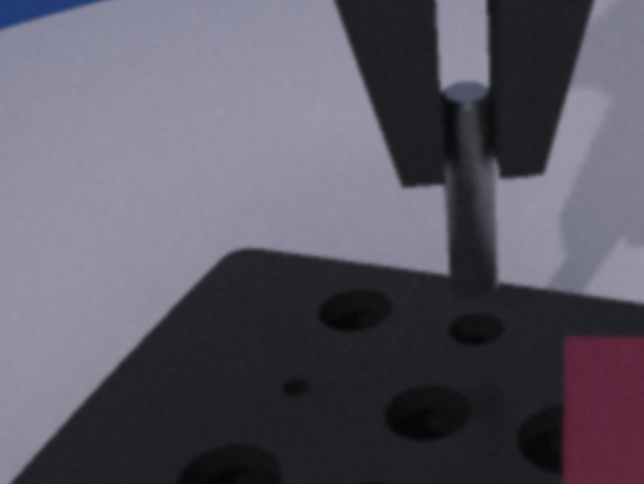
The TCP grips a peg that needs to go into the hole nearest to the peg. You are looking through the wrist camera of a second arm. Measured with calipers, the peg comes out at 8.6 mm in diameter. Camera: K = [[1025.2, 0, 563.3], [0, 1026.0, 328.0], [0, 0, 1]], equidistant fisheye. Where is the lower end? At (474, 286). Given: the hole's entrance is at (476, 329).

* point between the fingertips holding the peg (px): (469, 162)
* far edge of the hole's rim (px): (475, 313)
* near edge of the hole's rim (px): (477, 345)
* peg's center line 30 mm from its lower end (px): (468, 142)
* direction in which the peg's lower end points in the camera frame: [-0.02, 0.75, 0.66]
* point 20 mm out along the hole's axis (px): (470, 237)
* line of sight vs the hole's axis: 55 degrees
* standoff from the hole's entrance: 12.8 mm
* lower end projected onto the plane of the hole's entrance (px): (478, 344)
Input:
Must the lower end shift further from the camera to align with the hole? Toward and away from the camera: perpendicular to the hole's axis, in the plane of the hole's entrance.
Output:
yes
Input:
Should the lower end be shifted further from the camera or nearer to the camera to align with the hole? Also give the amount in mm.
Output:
further, 5.1 mm
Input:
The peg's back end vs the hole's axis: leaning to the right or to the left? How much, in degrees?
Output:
right, 1 degree
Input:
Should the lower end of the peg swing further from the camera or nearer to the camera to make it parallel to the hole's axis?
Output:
nearer
